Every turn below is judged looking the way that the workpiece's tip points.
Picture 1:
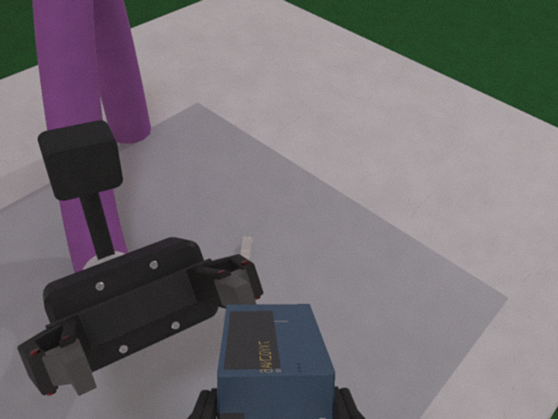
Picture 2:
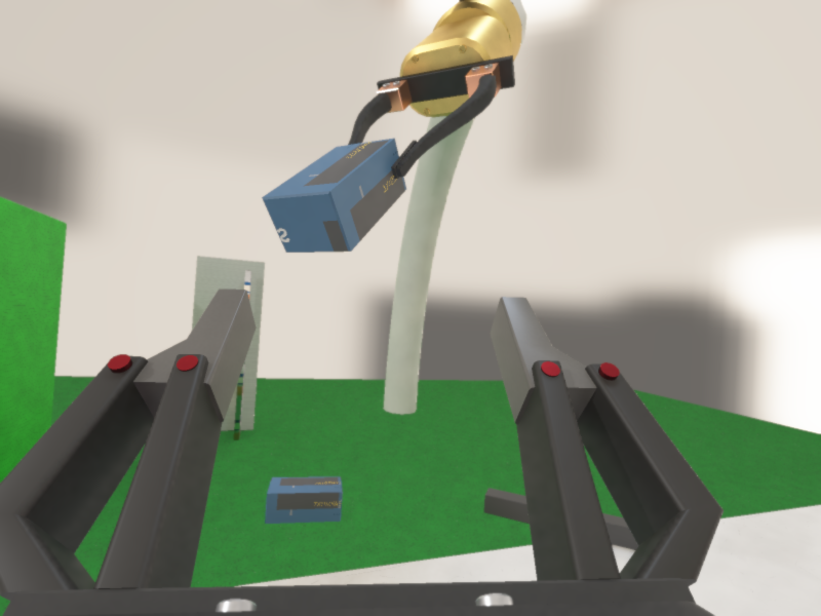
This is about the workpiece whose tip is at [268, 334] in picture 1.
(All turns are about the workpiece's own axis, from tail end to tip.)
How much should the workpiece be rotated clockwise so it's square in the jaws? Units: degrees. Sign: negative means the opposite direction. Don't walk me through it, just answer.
-1.0
